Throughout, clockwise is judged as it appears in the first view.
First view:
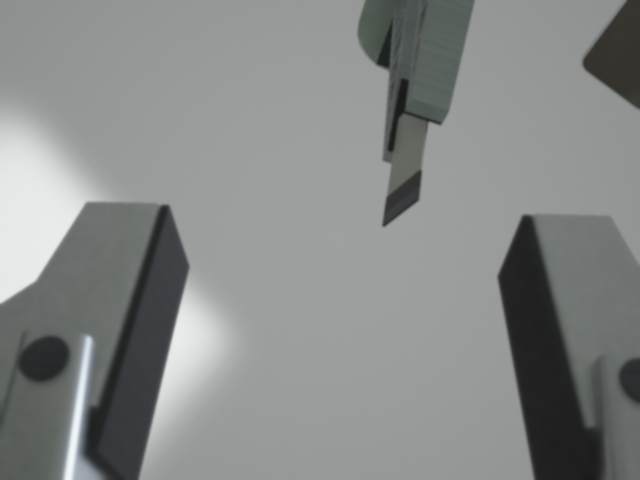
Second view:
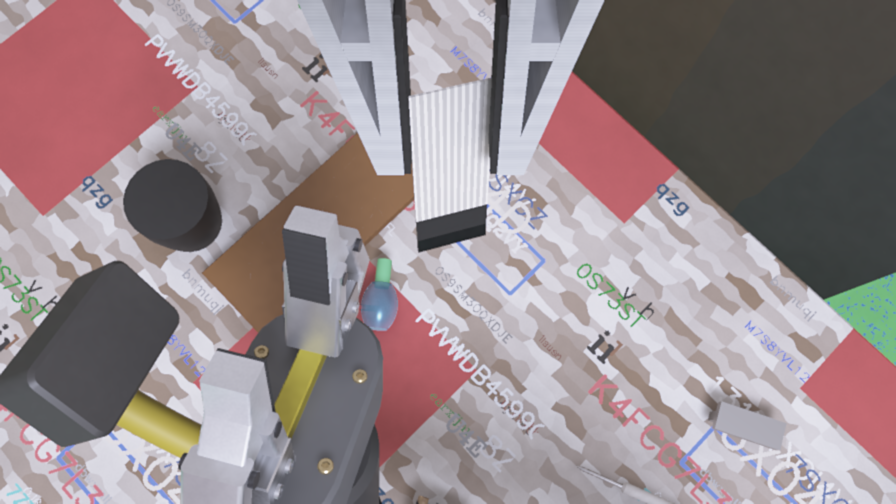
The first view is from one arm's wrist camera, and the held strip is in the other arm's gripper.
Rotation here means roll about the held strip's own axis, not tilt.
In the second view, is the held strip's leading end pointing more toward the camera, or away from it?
away

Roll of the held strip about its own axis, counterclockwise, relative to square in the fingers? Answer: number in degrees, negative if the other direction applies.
-18

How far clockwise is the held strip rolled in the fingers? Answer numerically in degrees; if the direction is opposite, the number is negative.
18
